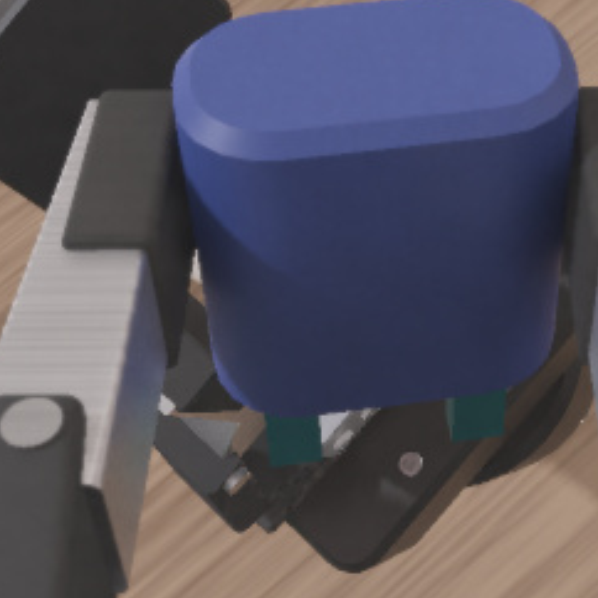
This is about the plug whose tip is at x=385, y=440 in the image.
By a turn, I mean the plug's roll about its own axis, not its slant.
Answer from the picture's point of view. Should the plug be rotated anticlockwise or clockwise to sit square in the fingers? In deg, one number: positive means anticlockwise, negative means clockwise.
-9
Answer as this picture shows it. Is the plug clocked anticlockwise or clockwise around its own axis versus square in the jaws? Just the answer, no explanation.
anticlockwise
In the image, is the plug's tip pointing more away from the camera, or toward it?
away
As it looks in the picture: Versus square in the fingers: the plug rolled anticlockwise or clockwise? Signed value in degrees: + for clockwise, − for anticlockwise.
-9
